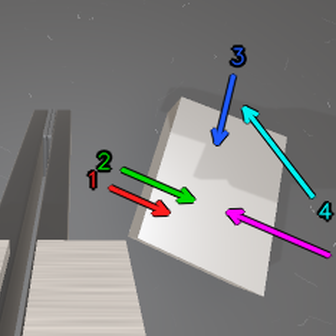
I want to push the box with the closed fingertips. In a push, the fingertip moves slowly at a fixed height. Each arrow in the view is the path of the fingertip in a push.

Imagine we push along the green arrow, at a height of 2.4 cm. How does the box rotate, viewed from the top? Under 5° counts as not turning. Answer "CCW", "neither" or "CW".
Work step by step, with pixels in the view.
The push goes from (123, 170) to (191, 199).
In the view, it goes mostly right.
The center of mass is at (206, 187). Projected to the push's height, it's at (210, 186).
The push's line passes below the center of mass.
Pushing right, below the center of mass, turns it counterclockwise.
Answer: CCW
